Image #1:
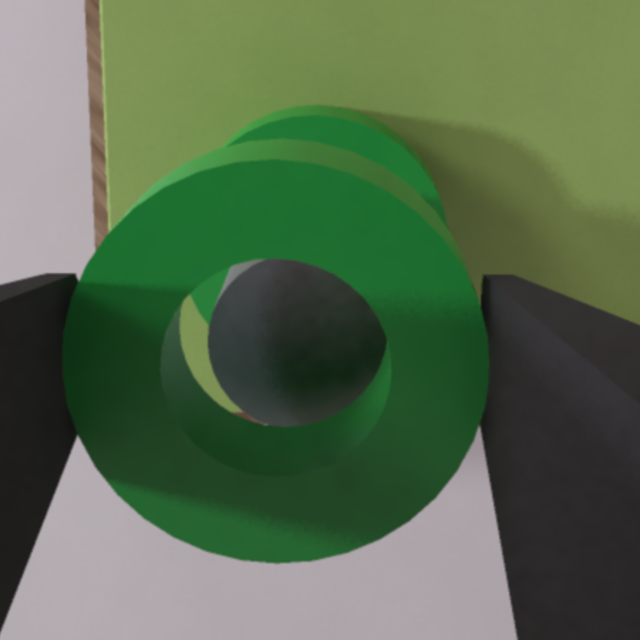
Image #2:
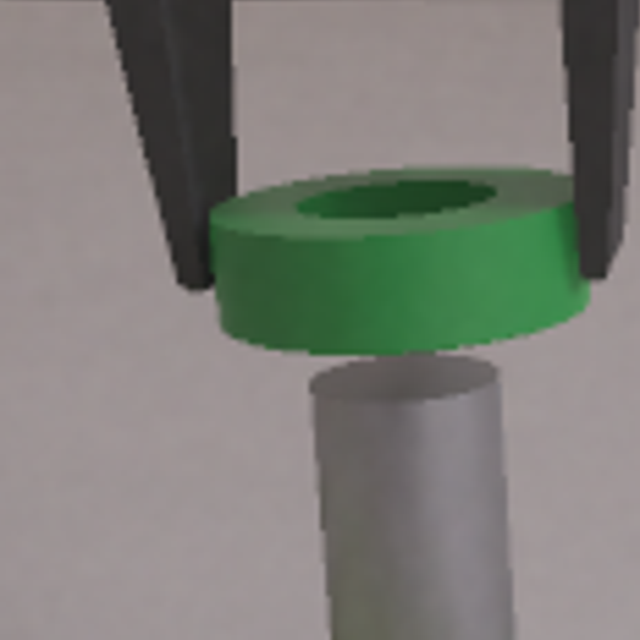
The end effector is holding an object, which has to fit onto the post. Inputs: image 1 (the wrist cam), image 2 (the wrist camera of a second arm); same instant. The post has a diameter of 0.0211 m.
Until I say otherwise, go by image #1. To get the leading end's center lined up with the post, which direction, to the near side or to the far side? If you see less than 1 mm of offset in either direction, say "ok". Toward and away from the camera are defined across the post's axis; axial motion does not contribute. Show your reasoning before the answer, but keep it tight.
Image #1: leading end at (283, 329), post at (301, 343)
Image #2: leading end at (402, 309), post at (403, 377)
Let g be the gap along the axis, d the offset away from image #1's camera, and s the offset to the right in image #1
s ≈ -2.1 mm
In image #1 it looks -1.3 mm out along the axis: 0.33 g + 0.94 d + 0.02 s = -1.3
In image #2 it looks 7.4 mm out along the axis: 0.97 g + 0.24 d + 0.09 s = 7.4
Solving: g = 8.9 mm, d = -4.5 mm
So: far side
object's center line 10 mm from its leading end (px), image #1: (277, 362)
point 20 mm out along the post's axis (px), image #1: (291, 411)
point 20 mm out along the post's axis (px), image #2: (391, 202)
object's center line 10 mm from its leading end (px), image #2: (396, 219)
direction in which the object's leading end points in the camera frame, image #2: [0.10, 0.97, 0.24]
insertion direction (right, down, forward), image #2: [0.10, 0.97, 0.24]
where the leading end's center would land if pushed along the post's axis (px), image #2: (408, 388)
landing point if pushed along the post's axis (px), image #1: (288, 304)
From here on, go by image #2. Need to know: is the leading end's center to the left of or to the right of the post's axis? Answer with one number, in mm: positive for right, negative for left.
0.4
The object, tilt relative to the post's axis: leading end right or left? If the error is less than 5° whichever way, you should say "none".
none
